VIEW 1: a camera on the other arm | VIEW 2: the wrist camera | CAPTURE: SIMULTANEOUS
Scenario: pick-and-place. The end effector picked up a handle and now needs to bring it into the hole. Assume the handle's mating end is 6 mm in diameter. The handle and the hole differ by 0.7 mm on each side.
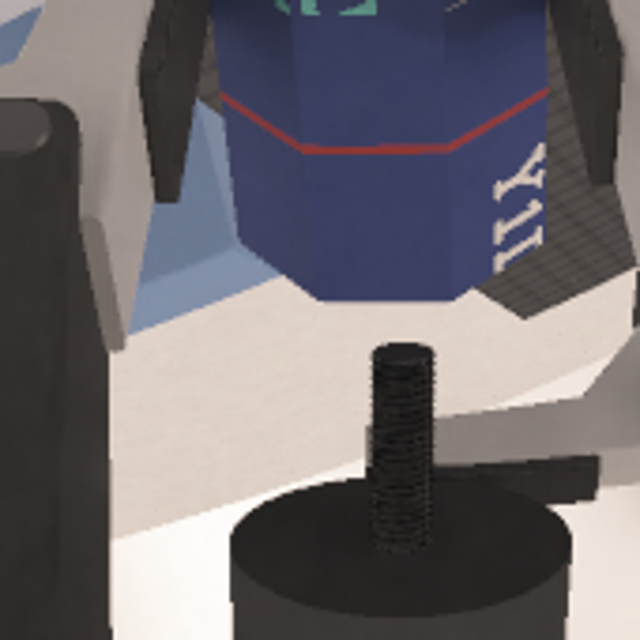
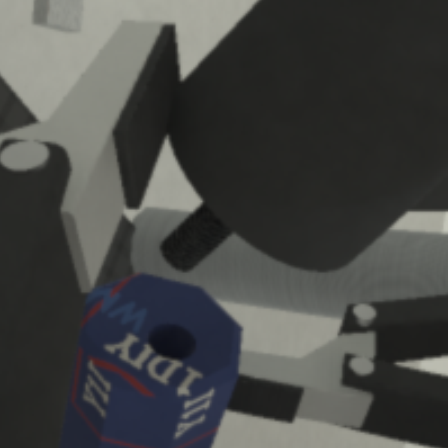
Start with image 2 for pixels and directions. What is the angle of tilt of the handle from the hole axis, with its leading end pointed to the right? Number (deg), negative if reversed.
-25

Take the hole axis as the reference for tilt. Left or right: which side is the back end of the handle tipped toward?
Right

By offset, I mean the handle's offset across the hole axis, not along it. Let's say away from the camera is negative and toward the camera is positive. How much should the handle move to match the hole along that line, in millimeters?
+2 mm

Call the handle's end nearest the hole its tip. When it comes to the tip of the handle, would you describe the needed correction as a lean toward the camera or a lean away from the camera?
Away

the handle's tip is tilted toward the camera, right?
yes
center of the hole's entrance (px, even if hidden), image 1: (422, 234)
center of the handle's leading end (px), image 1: (403, 351)
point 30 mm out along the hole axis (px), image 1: (431, 463)
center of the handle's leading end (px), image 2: (176, 255)
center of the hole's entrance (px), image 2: (171, 341)
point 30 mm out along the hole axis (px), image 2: (210, 199)
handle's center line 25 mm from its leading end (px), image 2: (290, 149)
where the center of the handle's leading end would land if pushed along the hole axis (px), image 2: (158, 327)
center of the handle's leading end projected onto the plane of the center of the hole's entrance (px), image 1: (396, 217)

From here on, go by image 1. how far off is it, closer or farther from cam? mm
farther, 3 mm

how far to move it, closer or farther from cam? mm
closer, 3 mm
